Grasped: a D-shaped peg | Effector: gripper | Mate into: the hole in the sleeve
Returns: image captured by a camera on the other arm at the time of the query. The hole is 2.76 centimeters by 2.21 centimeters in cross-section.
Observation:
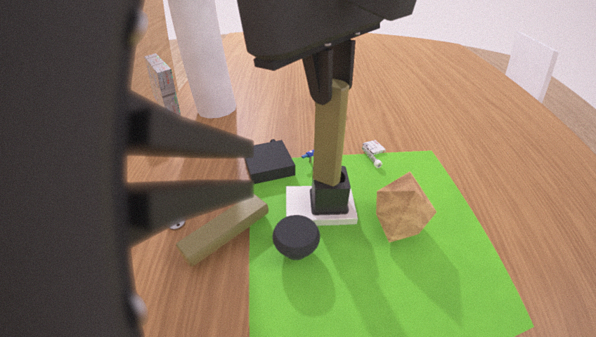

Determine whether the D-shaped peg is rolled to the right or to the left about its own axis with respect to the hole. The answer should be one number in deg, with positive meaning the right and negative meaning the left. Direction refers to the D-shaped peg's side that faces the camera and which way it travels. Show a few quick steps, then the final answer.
Across its leading end, its midline runs from (315, 175) to (337, 183)
Matched to the hole, that would run from (313, 179) to (338, 179)
So it's rolled about 32° to the left
=> -32
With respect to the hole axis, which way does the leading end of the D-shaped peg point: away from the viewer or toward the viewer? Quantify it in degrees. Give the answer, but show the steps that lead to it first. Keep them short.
Leading end at (326, 179)
50 mm back along its center line: (329, 132)
If it were straight, that would be at (329, 133)
The difference has a component of 1.3 px away from the viewer
At about 0.64 px/mm, that's 1.3 / 0.64 = 2.0 mm
Its back end leans asin(2.0 / 50) = 2° that way, so its leading end points toward the viewer
=> Toward, 2°
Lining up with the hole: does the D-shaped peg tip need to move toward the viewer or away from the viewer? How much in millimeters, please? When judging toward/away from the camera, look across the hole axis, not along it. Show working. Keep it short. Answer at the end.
Leading end at (326, 179), hole at (331, 177)
Gap along the axis ≈ 0.6 mm
Pushed straight in, it lands at (326, 179)
Its miss has a component of 3.3 px toward the viewer
Scale that way ≈ 0.7 px/mm
Offset = 3.3 / 0.7 = 4.7 mm
=> Away, 4.7 mm
